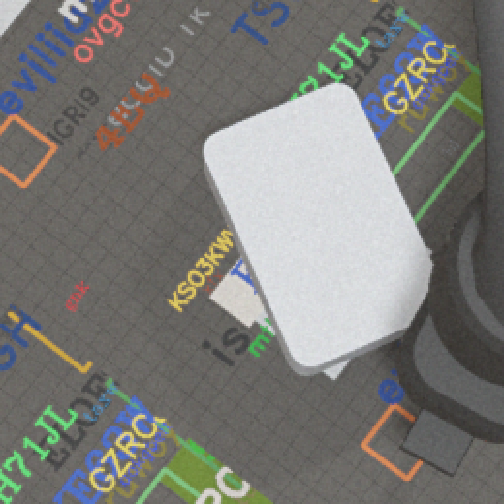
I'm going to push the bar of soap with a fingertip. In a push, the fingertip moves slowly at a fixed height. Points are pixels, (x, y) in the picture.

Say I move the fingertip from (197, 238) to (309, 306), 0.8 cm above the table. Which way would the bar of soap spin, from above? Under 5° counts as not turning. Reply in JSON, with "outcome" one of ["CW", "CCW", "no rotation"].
{"outcome": "CCW"}
